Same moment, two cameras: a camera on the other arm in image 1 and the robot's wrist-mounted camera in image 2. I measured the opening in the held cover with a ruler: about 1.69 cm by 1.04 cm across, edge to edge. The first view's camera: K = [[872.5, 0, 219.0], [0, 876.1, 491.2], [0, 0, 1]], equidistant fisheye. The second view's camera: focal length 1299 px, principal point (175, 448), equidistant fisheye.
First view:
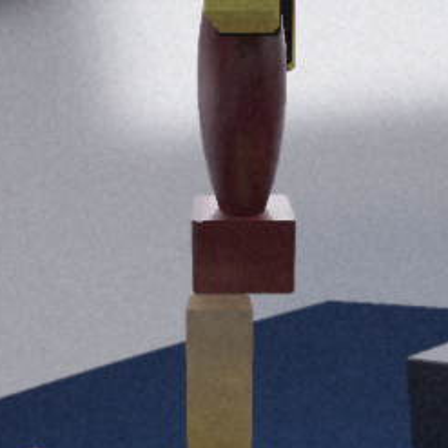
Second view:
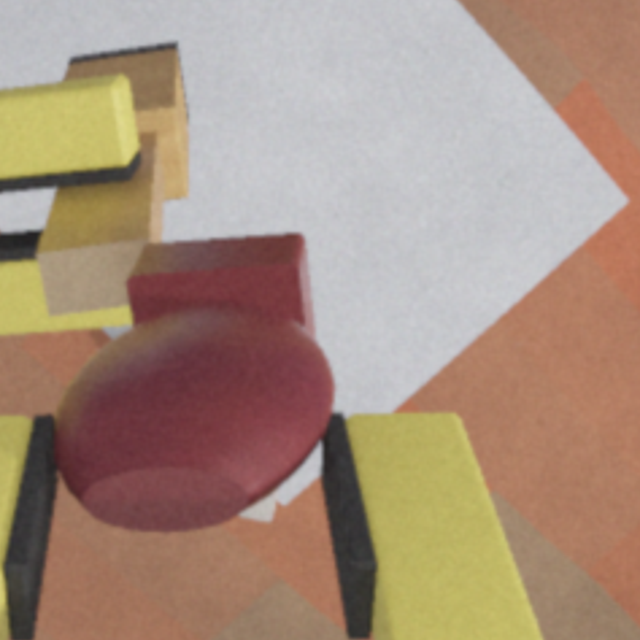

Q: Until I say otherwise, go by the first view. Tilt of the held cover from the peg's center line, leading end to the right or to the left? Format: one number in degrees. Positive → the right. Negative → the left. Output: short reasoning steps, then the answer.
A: Leading end at (242, 275)
30 mm back along its center line: (241, 107)
If it were straight, that would be at (242, 107)
The difference has a component of 1.5 px to the left
At about 5.87 px/mm, that's 1.5 / 5.87 = 0.3 mm
Its tail end leans asin(0.3 / 30) = 1° that way, so its leading end points to the right
Answer: 1
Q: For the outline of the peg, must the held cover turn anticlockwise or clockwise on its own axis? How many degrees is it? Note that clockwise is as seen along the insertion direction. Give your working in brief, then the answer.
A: Across its leading end, its midline runs from (194, 276) to (289, 275)
Matched to the peg, that would run from (194, 276) to (289, 275)
So it's rolled about 0°
Answer: 0 degrees
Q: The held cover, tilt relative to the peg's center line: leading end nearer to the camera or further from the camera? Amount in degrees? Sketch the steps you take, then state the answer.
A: If it were straight, the held cover would be seen about 83° from end-on
It's seen about 75° from end-on
Its tail end leans 83 - 75 = 8° nearer to the camera, so its leading end points further from the camera
Answer: Further, 8 degrees
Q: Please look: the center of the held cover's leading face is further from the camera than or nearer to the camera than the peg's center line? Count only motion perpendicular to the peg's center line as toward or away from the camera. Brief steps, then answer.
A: The first view: leading end at (242, 275), peg at (219, 301)
The second view: leading end at (230, 292), peg at (98, 278)
Let g be the gap along the axis, d the offset away from the first view's camera, and s the offset to the right in the first view
s ≈ 3.8 mm
In the first view it looks 4.6 mm out along the axis: 0.99 g + 0.14 d = 4.6
In the second view it looks 18.8 mm across the axis (right is positive): 0.95 d + 0.3 s = 18.8
Solving: g = 2.0 mm, d = 18.6 mm
Answer: Further
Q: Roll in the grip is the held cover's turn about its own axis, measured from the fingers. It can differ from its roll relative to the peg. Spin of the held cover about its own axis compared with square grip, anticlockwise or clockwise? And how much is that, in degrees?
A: Anticlockwise, 7 degrees
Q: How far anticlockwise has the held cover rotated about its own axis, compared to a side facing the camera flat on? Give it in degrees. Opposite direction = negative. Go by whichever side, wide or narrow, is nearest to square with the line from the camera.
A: 1
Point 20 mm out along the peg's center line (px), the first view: (219, 174)
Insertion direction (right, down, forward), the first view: [0.00, 0.94, 0.35]
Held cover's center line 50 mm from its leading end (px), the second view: (174, 469)
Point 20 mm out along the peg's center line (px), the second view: (89, 335)
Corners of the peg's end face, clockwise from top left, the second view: (36, 254), (149, 238), (159, 301), (48, 316)
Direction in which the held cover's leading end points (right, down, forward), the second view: [0.16, -0.49, 0.86]
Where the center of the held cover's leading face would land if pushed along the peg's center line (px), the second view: (229, 286)
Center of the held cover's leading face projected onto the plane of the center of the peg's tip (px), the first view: (242, 286)
